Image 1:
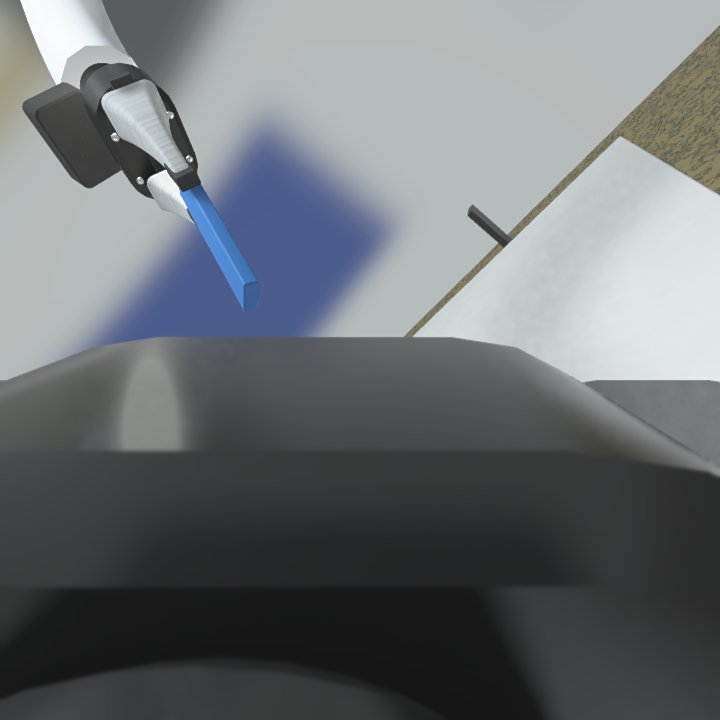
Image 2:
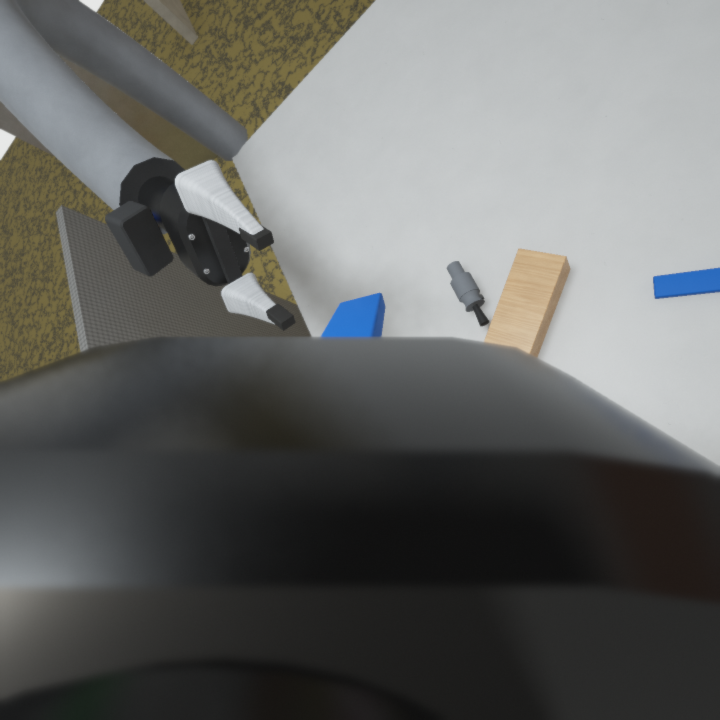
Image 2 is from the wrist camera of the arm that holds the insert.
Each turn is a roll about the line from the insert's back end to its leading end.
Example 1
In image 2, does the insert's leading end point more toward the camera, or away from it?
away
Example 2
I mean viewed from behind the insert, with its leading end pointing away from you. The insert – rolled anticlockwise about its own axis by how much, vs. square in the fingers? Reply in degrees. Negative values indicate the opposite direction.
+16
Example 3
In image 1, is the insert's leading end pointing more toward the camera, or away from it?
toward
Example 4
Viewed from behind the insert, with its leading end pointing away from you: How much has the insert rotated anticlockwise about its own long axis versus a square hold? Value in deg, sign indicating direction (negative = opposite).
+16
